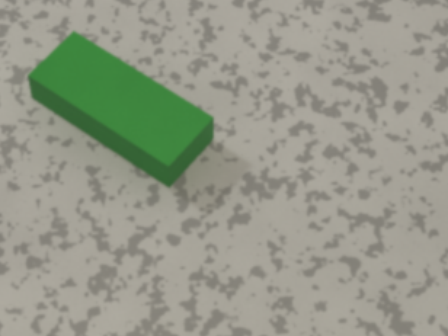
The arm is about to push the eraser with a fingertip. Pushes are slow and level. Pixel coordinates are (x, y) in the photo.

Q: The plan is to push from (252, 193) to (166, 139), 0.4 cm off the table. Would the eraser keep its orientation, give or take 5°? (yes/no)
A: yes
